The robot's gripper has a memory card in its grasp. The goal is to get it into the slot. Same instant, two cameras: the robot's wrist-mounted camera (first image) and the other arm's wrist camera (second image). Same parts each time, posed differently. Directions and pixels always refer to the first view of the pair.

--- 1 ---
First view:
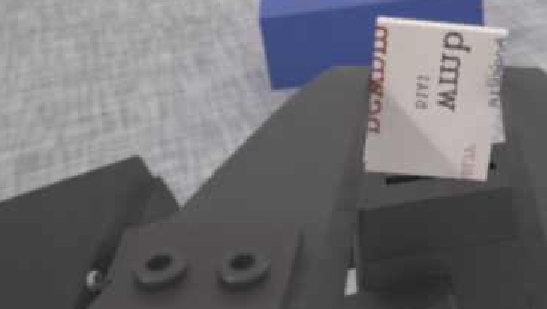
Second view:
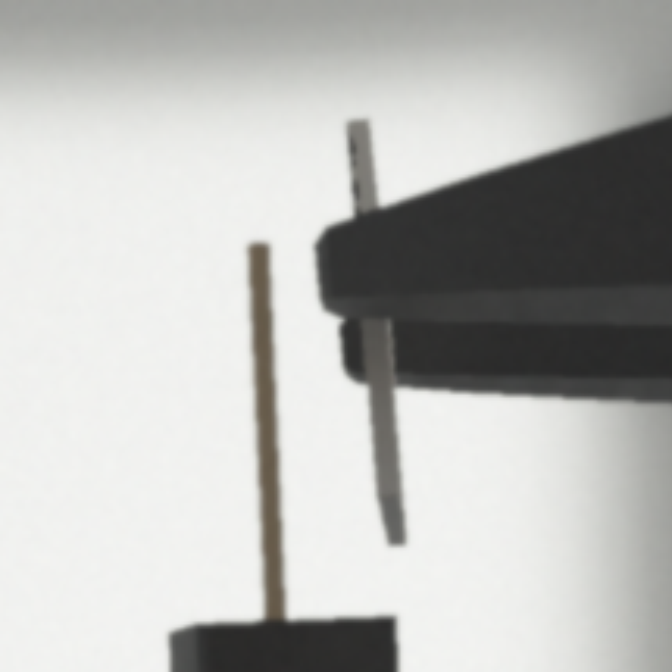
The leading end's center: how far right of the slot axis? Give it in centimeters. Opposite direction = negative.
-0.32
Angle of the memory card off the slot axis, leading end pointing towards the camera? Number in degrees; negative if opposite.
2
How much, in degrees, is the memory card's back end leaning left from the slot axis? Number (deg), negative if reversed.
-6
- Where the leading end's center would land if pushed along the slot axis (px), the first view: [426, 207]

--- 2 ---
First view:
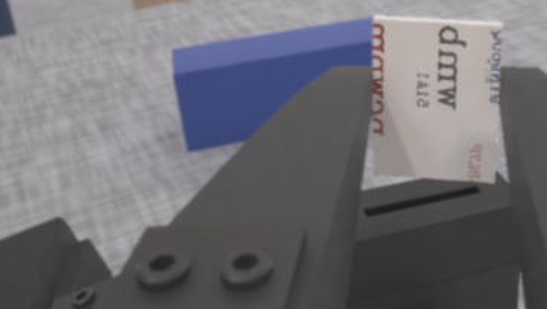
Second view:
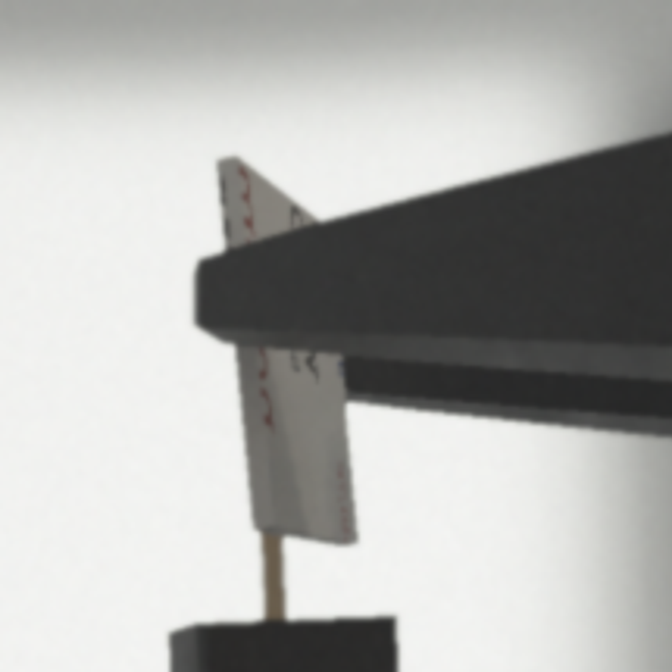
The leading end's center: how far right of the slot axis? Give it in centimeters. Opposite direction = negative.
0.20
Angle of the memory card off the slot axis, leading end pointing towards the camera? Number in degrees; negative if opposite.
3
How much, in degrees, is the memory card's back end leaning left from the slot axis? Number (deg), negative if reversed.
-1
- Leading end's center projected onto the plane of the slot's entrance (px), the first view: [433, 210]
